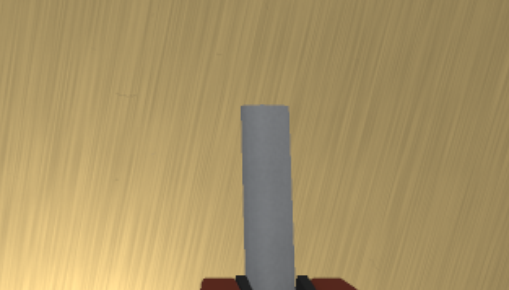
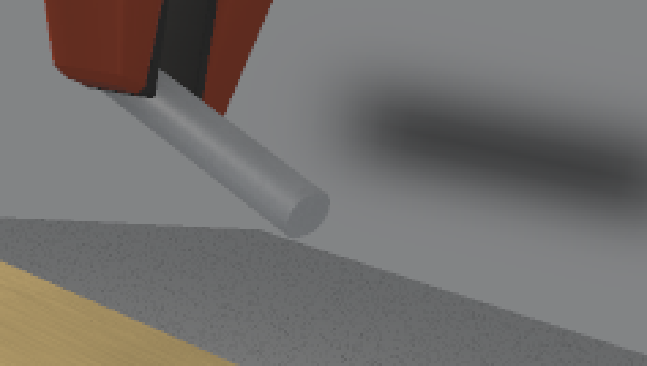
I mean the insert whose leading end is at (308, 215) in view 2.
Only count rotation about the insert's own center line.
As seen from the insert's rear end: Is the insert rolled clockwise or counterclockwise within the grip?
clockwise

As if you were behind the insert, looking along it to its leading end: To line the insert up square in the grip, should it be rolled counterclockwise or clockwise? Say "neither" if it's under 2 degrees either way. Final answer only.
counterclockwise
